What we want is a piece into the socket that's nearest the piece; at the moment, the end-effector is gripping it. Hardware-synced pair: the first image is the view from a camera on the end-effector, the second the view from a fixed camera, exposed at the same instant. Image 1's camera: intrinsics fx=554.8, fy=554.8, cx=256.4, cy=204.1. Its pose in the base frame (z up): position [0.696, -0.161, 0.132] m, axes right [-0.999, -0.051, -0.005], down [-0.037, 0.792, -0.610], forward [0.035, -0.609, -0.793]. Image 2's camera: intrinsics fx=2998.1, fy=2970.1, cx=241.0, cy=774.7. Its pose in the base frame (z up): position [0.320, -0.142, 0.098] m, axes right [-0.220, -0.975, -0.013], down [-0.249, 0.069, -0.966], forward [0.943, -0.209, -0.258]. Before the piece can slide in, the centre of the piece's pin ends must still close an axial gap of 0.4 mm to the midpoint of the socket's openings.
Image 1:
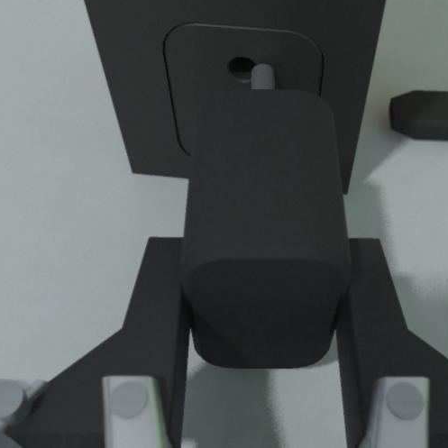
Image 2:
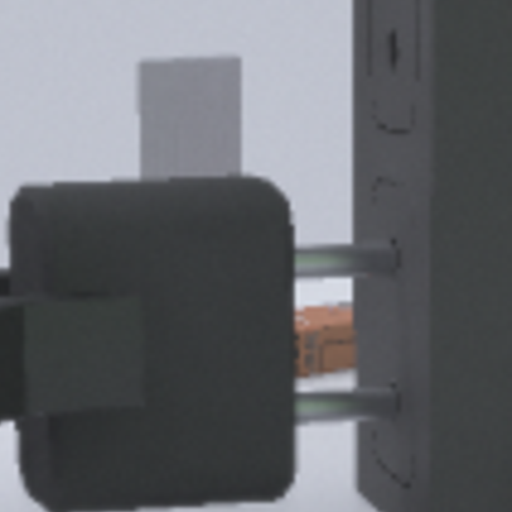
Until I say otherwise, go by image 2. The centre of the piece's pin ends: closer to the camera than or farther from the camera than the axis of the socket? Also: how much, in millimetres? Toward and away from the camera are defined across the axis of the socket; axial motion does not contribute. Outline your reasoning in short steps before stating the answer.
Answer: Image 2: tip at (394, 330), socket at (392, 331)
Image 1: tip at (261, 107), socket at (243, 106)
Let g be the gap along the axis, d the offset away from image 2's camera, and s the offset downward in image 2
s ≈ -0.1 mm
In image 2 it looks -0.3 mm out along the axis: 0.98 g + 0.19 d = -0.3
In image 1 it looks 3.7 mm across the axis (right is positive): -0.96 d + 0.29 s = 3.7
Solving: g = 0.4 mm, d = -3.9 mm
Answer: closer, 3.9 mm

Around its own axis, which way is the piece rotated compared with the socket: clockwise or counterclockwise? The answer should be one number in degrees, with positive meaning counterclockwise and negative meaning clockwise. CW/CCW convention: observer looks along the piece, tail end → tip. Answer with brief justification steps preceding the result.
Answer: Across its tip, its midline runs from (394, 242) to (395, 418)
Matched to the socket, that would run from (393, 242) to (395, 418)
So it's rolled about 1° clockwise
Answer: -1

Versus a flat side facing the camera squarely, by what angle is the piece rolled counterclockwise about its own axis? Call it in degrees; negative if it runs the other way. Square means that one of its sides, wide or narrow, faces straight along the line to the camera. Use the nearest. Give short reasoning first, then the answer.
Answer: Across its tip, its midline runs from (394, 242) to (395, 418)
Square to the camera, that would run from (390, 241) to (399, 419)
So it's rolled about 8° clockwise
Answer: -8

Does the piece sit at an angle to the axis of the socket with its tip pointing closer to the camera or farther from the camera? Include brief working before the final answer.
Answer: If it were straight, the piece would be seen about 79° from end-on
It's seen about 72° from end-on
Its tail end leans 79 - 72 = 7° closer to the camera, so its tip points farther from the camera
Answer: farther
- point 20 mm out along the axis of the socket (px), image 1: (228, 177)
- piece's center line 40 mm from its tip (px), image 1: (263, 274)
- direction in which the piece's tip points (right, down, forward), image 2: [0.96, -0.09, 0.26]
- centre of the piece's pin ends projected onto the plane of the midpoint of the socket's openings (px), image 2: (398, 330)
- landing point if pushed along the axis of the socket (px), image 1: (262, 105)

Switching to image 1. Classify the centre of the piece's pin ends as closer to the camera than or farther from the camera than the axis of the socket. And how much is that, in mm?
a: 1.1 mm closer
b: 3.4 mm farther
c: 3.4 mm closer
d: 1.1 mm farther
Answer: a

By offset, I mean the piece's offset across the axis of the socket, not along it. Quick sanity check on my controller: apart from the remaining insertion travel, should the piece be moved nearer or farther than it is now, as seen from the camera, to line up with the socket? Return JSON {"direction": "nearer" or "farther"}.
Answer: {"direction": "farther"}

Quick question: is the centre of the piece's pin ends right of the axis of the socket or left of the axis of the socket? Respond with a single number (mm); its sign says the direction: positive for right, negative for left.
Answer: 3.7
